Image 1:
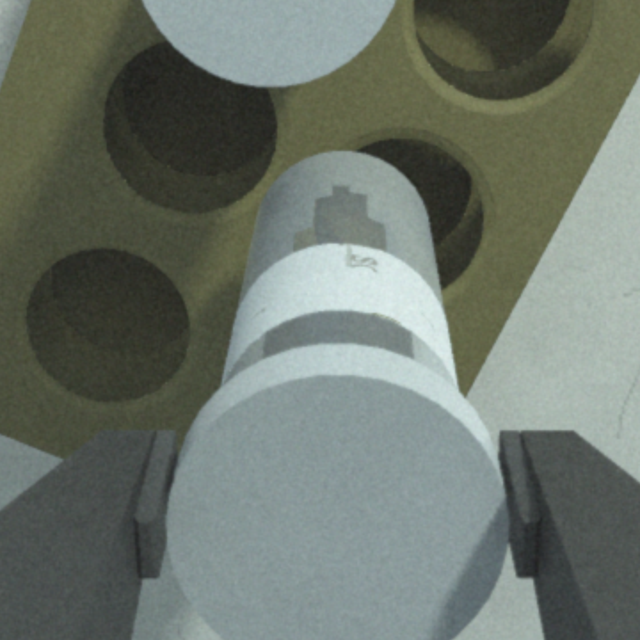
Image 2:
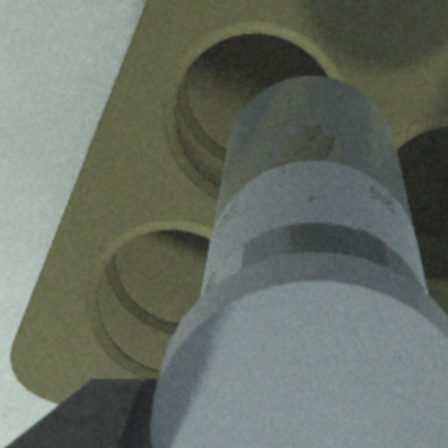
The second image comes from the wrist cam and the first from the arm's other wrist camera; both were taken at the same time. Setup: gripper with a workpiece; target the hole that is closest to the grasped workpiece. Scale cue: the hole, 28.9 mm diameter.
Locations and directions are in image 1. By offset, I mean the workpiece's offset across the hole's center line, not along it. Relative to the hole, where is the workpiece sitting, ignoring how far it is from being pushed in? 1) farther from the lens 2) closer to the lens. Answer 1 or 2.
2
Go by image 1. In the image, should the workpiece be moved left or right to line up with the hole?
Right
